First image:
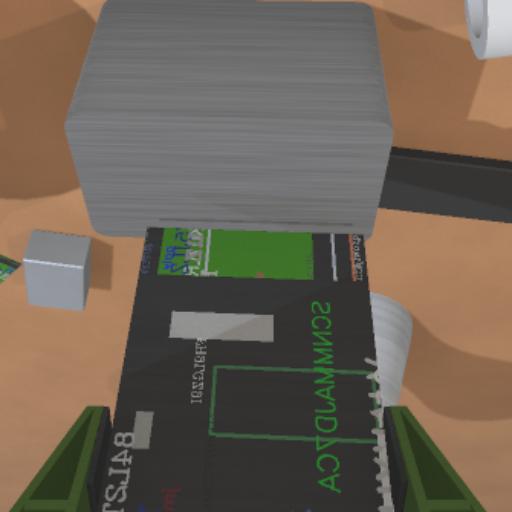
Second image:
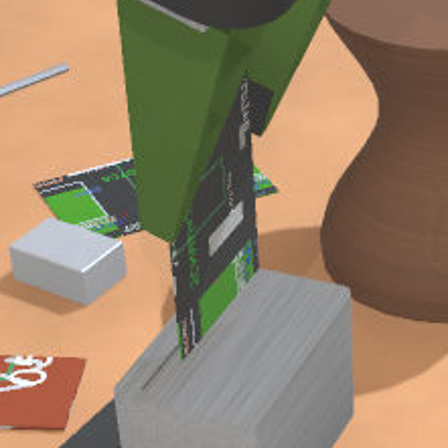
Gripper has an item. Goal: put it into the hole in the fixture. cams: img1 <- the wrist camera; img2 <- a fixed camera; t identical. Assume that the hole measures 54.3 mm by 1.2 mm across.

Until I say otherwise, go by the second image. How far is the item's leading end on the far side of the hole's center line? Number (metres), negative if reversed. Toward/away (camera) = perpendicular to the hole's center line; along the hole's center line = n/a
-0.007

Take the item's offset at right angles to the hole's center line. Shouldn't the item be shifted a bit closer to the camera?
No

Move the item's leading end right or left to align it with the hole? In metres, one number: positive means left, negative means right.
0.013

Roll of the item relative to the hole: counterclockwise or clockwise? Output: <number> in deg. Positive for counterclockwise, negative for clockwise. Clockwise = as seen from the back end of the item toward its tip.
-1
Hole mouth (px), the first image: (255,222)
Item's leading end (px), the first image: (254,231)
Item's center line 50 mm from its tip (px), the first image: (247,435)
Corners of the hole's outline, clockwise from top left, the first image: (163,218), (348,223), (348,225), (163,220)
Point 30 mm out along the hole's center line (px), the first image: (252,318)
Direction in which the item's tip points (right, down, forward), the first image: [0.04, -0.71, 0.70]
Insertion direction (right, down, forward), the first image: [0.04, -0.72, 0.70]
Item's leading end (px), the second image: (221,313)
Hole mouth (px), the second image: (181,341)
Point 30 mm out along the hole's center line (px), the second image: (172,260)
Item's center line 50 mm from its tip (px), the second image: (209,169)
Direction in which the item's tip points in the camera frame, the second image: [0.02, 0.73, 0.69]
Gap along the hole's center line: 0.014 m
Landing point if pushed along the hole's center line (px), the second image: (224,351)
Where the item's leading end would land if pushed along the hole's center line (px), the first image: (256,187)
